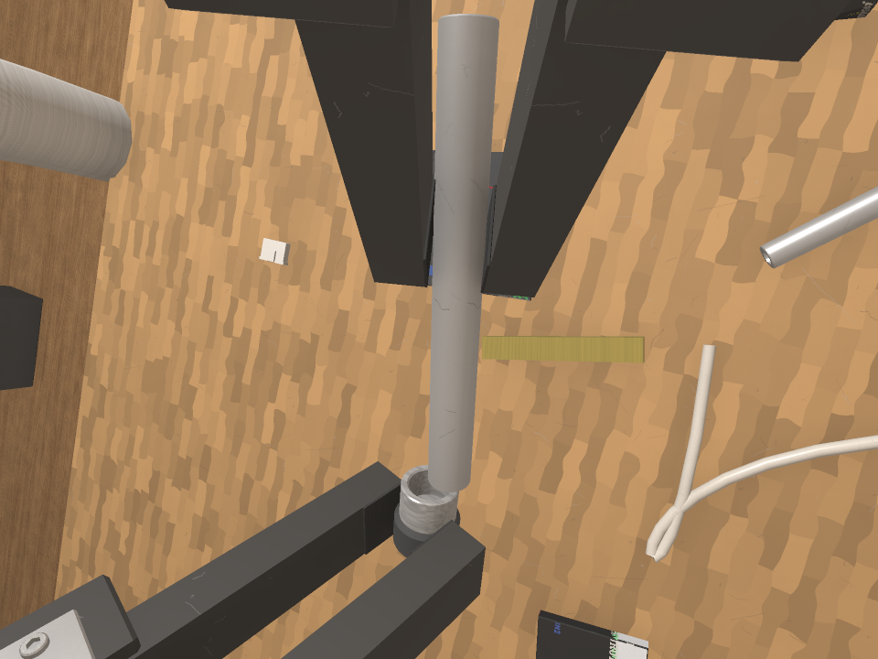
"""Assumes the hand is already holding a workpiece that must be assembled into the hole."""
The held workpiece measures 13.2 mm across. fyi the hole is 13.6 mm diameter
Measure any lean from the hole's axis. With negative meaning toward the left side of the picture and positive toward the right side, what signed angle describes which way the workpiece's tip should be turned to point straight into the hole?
-3°

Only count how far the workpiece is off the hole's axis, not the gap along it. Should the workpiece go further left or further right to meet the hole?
left
